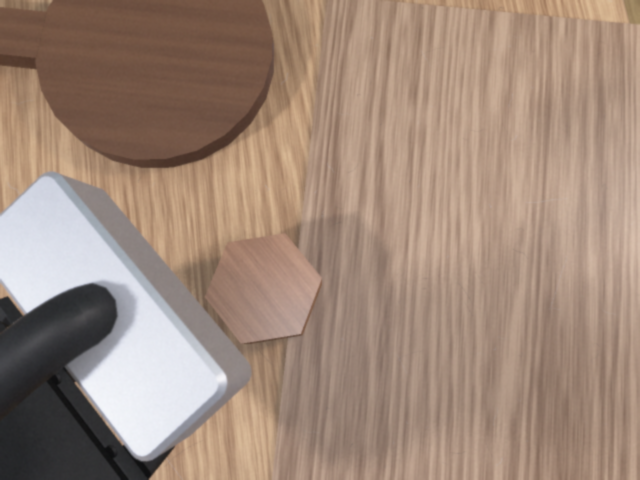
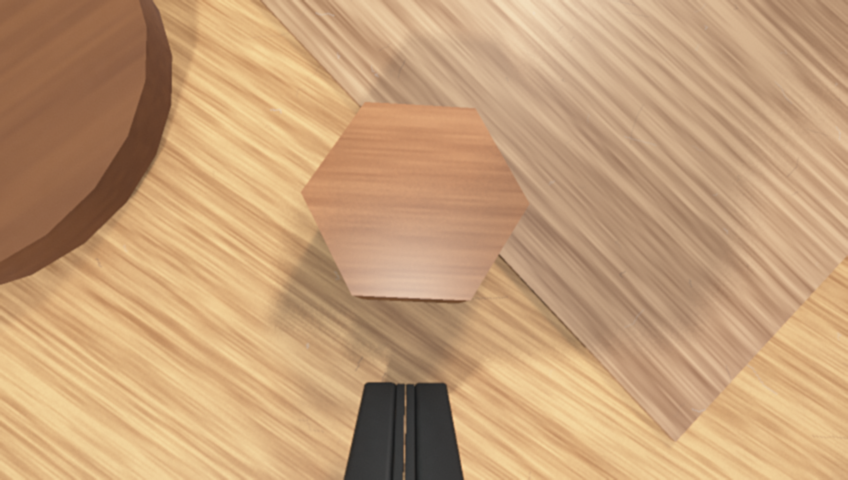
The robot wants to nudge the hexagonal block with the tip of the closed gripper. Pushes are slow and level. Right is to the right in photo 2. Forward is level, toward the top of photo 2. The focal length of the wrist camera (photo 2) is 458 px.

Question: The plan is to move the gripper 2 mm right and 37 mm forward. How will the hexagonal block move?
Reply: It slides along with almost no turn.

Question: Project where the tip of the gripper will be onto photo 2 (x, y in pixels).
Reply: [413, 262]

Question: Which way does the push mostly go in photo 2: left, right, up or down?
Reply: up

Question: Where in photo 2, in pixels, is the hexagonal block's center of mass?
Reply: [415, 211]
